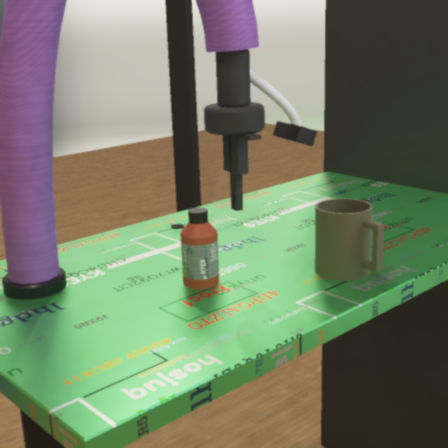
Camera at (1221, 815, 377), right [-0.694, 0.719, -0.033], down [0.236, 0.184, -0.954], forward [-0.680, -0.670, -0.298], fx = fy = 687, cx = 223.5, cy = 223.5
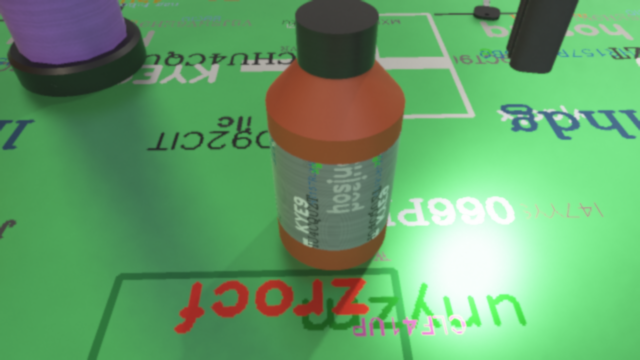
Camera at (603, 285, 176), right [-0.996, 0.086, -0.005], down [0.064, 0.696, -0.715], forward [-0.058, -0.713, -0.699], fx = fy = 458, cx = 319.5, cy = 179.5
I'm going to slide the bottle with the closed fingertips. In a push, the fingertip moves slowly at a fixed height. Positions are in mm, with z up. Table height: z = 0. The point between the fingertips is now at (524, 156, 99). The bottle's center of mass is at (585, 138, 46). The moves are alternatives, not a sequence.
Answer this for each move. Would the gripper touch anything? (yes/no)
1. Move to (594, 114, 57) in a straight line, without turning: yes
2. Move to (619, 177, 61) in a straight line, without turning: yes
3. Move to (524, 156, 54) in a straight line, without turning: no
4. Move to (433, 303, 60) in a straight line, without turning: yes
